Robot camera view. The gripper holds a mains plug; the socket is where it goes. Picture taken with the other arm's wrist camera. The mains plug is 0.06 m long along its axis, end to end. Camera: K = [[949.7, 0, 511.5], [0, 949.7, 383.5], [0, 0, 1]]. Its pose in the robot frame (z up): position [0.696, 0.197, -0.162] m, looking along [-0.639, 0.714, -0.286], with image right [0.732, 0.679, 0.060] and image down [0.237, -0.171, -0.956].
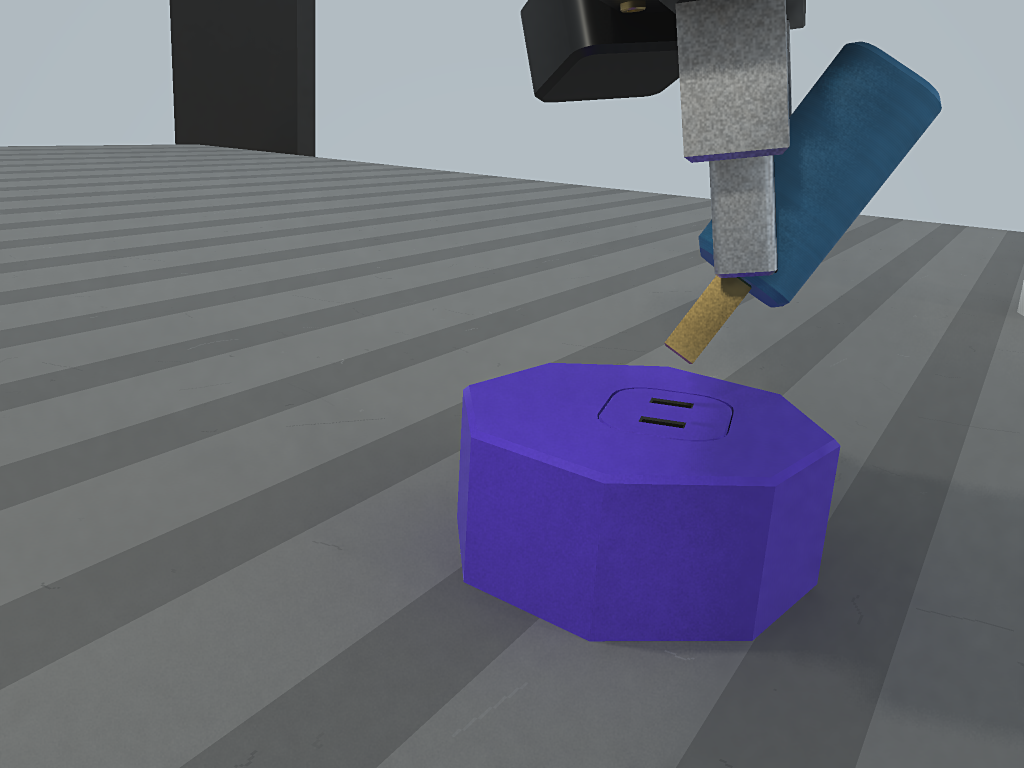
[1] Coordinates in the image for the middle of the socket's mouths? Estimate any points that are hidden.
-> (667, 412)

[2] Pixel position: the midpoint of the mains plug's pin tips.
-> (678, 354)

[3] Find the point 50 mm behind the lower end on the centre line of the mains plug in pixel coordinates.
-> (851, 131)

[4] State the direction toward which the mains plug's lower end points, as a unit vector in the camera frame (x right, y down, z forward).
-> [-0.59, 0.79, 0.16]

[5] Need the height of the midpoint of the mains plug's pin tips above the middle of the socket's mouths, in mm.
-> 11.4 mm

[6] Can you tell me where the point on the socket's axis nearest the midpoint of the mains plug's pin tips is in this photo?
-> (673, 354)

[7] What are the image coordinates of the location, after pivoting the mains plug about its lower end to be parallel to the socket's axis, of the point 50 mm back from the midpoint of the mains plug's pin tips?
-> (710, 73)

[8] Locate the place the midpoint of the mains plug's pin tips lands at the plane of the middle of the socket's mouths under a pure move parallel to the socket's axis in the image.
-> (671, 412)

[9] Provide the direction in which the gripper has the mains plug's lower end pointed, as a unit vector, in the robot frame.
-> [-0.34, -0.43, -0.84]

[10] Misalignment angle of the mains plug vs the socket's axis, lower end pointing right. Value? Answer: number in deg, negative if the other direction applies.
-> -31

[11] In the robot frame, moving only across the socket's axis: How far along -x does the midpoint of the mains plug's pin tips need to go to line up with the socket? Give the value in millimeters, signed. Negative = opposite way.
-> +0.5

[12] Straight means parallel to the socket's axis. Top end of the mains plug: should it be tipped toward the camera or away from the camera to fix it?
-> toward

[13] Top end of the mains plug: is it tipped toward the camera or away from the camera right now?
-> away

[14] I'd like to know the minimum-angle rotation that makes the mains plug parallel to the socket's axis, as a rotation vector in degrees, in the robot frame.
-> [26, -21, 0]

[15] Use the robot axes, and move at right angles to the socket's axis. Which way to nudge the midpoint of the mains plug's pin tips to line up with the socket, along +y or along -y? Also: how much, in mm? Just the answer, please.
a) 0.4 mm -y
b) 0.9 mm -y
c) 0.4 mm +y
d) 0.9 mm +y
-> b

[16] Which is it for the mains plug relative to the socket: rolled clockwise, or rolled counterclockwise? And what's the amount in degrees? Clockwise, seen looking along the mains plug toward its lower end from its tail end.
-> 0°

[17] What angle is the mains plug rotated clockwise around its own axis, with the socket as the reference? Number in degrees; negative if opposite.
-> 0

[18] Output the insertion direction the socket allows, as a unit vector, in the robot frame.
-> [0.00, 0.00, -1.00]
